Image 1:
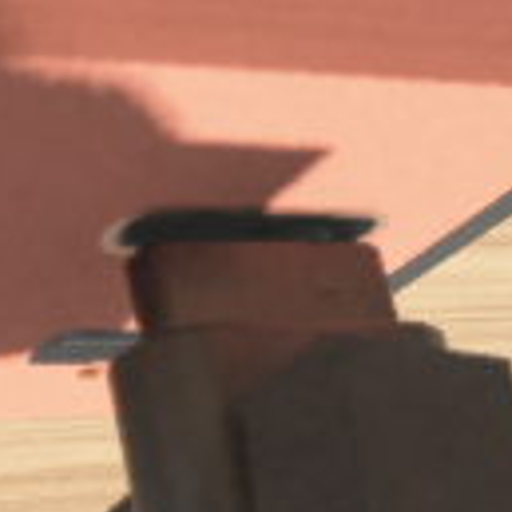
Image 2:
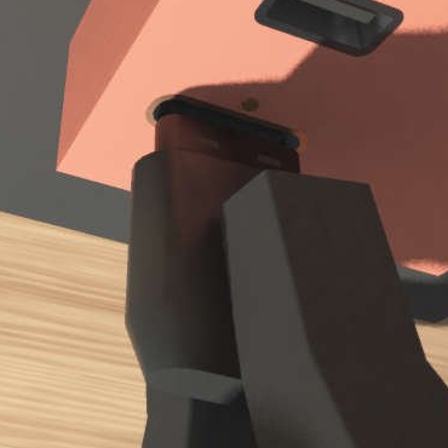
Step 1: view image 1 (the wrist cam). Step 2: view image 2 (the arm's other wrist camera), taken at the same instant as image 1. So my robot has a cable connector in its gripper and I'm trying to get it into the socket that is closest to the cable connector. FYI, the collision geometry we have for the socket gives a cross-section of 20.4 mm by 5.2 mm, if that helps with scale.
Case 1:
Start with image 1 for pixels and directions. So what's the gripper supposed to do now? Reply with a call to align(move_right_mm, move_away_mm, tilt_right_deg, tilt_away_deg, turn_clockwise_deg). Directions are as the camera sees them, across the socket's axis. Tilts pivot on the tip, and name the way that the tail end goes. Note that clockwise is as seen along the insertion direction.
align(0.0, 0.1, 0, 0, 0)
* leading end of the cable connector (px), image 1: (253,255)
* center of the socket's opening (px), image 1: (247,231)
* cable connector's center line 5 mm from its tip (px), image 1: (269,321)
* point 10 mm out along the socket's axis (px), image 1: (280,364)
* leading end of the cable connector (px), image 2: (227,141)
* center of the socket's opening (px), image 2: (227,129)
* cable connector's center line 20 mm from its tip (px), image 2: (232,278)
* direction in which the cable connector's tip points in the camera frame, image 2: [0.10, -0.86, 0.50]
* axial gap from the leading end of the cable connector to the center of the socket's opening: 2 mm
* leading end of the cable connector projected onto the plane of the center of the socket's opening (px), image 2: (227,129)
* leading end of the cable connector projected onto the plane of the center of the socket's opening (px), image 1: (247,231)
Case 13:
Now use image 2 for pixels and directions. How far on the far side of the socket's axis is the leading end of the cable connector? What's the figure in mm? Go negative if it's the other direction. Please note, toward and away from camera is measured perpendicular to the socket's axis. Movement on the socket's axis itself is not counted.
0
